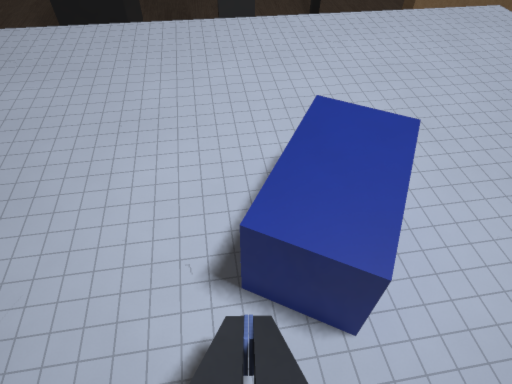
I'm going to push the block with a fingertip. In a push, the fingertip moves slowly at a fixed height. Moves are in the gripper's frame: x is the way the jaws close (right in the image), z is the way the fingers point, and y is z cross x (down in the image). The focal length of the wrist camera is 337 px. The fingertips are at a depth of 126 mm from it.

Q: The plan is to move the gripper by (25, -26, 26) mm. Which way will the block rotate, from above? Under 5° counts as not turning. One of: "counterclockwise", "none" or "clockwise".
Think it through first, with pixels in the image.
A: The push goes from (248, 330) to (305, 246).
In the image, it goes mostly up.
The center of mass is at (334, 201).
The push's line passes through the center of mass.
Pushing up, through the center of mass, slides it with almost no turn.
Answer: none

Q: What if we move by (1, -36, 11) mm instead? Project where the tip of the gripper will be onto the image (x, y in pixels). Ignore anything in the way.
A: (252, 230)
